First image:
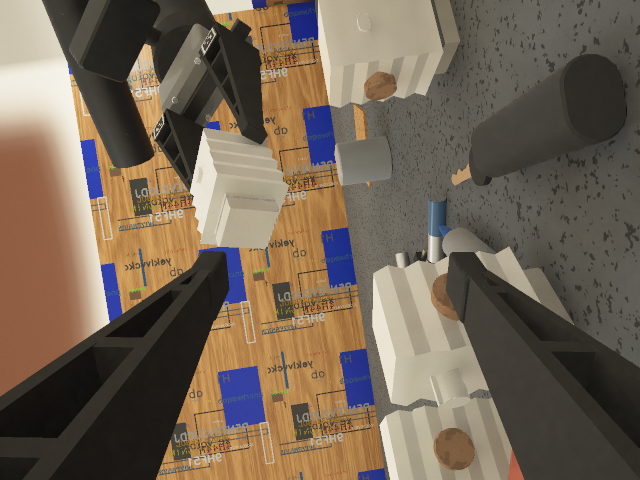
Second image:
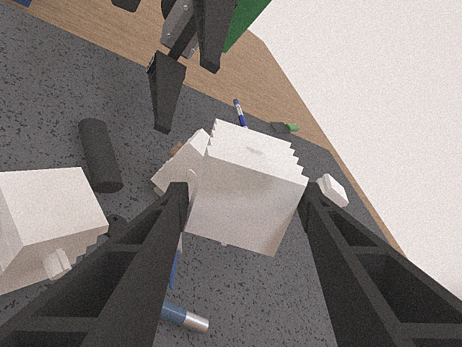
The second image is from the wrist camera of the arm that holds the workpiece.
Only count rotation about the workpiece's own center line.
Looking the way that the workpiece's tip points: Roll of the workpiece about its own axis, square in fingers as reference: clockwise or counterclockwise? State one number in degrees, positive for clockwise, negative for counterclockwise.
18.6
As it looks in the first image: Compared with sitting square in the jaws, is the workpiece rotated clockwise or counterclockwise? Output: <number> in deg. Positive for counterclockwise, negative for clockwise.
18.6
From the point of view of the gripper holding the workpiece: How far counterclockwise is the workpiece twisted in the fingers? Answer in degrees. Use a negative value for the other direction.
-18.6
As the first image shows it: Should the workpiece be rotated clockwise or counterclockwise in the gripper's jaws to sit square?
clockwise
